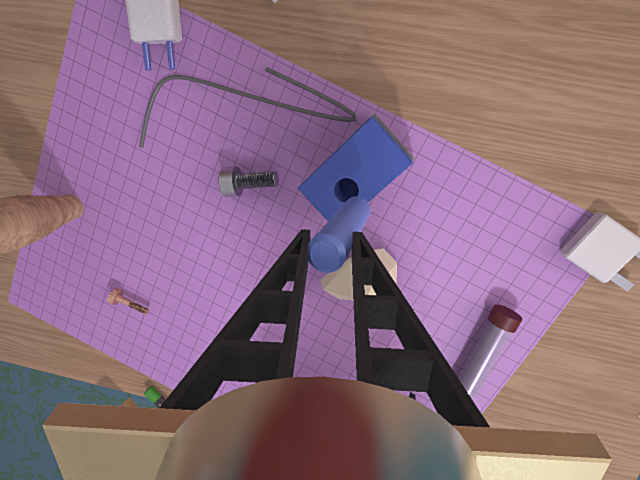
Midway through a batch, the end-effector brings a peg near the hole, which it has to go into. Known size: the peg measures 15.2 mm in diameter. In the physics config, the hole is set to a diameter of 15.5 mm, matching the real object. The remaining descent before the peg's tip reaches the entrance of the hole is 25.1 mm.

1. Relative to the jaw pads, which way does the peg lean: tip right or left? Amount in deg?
right, 11°
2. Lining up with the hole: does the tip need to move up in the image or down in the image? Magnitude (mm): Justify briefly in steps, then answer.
Tip at [357, 209], hole at [346, 190]
Gap along the axis ≈ 25.1 mm
Pushed straight in, it lands at [361, 200]
Its miss has a component of 9.8 px down in the image
Scale that way ≈ 1.6 px/mm
Offset = 9.8 / 1.6 = 6.1 mm
=> up, 6.1 mm
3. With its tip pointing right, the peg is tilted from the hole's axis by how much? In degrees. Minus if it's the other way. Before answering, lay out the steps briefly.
Tip at [357, 209]
50 mm back along its center line: [341, 231]
If it were straight, that would be at [347, 232]
The difference has a component of 5.6 px left
At about 2.23 px/mm, that's 5.6 / 2.23 = 2.5 mm
Its back end leans asin(2.5 / 50) = 3° that way, so its tip points right
=> +3
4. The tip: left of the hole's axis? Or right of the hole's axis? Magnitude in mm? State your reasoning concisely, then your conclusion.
Tip at [357, 209], hole at [346, 190]
Gap along the axis ≈ 25.1 mm
Pushed straight in, it lands at [361, 200]
Its miss has a component of 15.0 px right
Scale that way ≈ 1.62 px/mm
Offset = 15.0 / 1.62 = 9.3 mm
=> right, 9.3 mm
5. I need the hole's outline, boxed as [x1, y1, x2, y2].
[333, 178, 358, 202]
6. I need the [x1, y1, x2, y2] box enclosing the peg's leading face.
[347, 199, 367, 218]
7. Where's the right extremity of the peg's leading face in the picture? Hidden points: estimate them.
[367, 209]
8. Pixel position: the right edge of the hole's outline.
[358, 190]
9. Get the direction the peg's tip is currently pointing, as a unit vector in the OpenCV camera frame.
[0.22, -0.27, 0.94]
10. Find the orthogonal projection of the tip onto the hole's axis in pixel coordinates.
[341, 197]
